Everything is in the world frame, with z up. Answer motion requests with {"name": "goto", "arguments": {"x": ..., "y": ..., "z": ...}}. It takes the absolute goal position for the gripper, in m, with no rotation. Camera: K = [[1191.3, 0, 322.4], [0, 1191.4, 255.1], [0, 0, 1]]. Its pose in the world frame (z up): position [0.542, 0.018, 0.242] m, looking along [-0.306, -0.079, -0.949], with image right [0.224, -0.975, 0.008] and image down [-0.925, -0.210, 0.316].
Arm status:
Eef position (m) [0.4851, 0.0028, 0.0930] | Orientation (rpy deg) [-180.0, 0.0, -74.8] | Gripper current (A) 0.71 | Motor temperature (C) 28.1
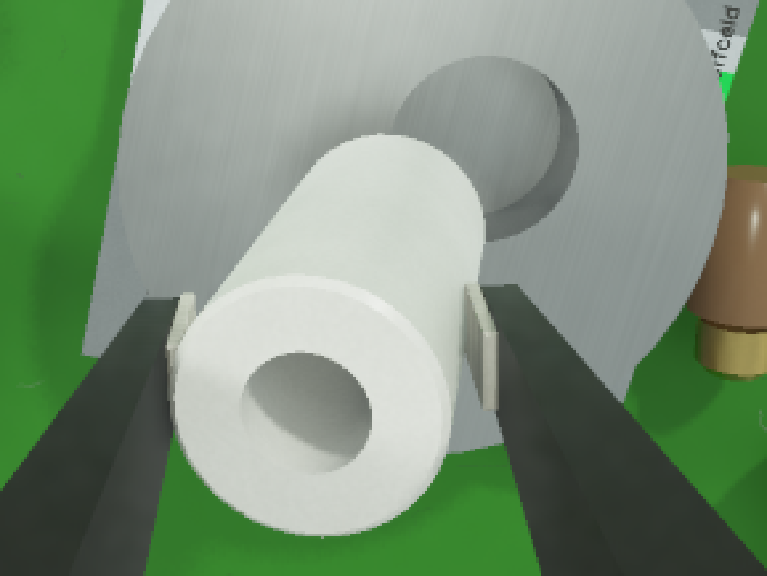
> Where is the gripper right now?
[0.4851, 0.0028, 0.0930]
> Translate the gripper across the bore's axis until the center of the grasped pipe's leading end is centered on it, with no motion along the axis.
{"name": "goto", "arguments": {"x": 0.4992, "y": -0.0122, "z": 0.0930}}
